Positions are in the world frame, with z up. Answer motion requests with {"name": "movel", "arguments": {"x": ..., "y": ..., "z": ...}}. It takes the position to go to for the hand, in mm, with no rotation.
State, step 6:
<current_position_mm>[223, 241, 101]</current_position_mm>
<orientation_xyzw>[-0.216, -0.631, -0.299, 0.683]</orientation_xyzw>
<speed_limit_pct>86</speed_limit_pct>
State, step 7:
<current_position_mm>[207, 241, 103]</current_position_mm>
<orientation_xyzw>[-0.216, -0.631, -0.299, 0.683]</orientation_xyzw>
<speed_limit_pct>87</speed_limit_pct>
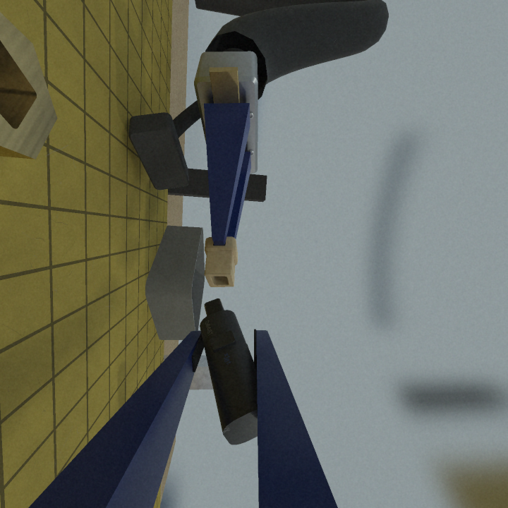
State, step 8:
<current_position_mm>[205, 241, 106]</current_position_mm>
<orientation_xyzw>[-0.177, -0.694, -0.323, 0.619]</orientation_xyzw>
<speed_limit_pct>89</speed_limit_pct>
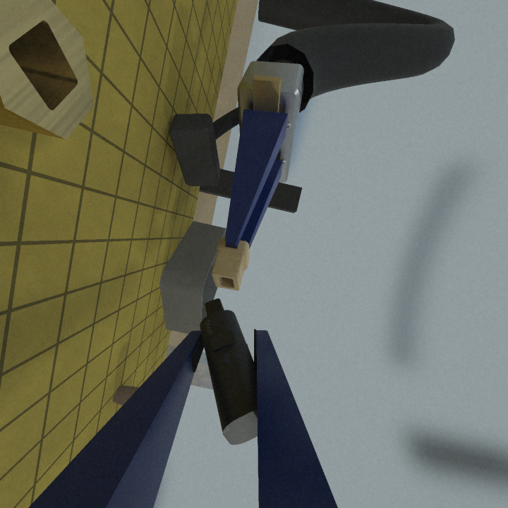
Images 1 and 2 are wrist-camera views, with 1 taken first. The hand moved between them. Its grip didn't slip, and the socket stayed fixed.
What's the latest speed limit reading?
89%
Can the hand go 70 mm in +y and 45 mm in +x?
{"name": "movel", "arguments": {"x": 250, "y": 311, "z": 106}}
